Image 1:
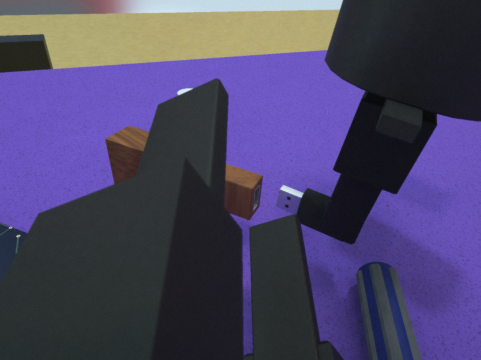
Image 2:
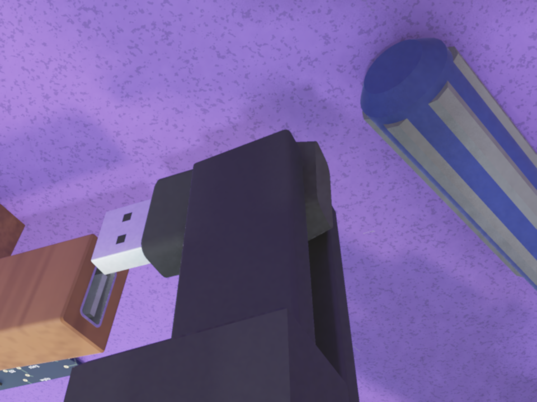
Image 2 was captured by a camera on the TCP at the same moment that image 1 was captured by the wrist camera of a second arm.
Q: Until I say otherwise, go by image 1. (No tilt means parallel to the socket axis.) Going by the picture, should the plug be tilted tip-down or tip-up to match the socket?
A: tip-down
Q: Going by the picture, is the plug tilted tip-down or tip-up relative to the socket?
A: tip-up
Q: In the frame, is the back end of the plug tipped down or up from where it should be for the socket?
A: down
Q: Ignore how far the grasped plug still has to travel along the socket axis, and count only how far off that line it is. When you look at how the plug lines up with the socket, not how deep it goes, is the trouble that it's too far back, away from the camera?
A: Yes
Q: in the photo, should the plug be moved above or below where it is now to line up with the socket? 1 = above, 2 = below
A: 2
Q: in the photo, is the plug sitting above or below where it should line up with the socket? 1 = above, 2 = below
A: 1
